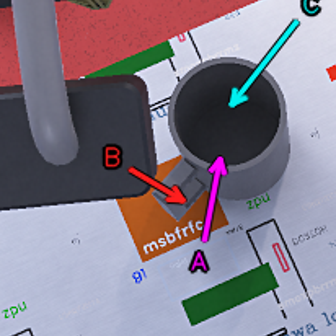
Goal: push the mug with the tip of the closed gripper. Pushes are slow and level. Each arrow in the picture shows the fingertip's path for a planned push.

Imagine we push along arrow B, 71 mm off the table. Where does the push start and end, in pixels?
From (131, 169) to (182, 200)

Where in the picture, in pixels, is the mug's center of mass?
(226, 142)

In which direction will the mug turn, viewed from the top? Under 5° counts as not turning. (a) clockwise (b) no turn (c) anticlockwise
c
